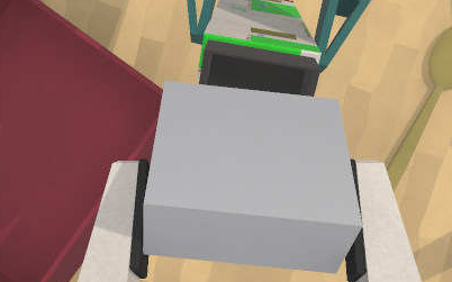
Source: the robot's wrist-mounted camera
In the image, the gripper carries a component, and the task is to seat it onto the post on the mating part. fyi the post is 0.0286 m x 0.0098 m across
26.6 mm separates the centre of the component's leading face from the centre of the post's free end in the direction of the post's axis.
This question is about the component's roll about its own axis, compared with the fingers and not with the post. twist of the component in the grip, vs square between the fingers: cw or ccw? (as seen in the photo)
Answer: cw

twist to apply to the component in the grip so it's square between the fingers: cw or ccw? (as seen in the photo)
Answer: ccw

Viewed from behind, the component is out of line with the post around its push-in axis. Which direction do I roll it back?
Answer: Clockwise

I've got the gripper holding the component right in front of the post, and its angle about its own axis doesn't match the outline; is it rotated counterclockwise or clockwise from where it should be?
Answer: It's rotated 1.8° counterclockwise from where it should be.

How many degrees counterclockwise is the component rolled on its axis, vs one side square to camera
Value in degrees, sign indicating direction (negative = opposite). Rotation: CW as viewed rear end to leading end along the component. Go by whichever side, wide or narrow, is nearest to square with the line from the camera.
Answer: -8.8

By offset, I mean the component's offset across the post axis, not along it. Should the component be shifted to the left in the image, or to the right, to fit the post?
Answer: It should be shifted to the right.

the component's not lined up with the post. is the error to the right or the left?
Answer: to the left

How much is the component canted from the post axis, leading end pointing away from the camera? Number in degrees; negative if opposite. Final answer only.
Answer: -23.3

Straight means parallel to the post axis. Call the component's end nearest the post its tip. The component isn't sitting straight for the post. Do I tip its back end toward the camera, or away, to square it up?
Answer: Toward

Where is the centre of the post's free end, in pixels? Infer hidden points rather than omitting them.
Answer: (258, 79)

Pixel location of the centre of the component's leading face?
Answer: (246, 116)

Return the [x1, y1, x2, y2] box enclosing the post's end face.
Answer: [198, 49, 320, 107]

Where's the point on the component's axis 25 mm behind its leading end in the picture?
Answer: (246, 219)

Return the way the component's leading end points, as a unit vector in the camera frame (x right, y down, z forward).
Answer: [0.06, -0.73, 0.68]

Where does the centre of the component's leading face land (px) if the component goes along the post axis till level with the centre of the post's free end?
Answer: (247, 80)

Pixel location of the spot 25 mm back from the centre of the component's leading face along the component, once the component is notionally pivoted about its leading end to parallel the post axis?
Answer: (244, 170)
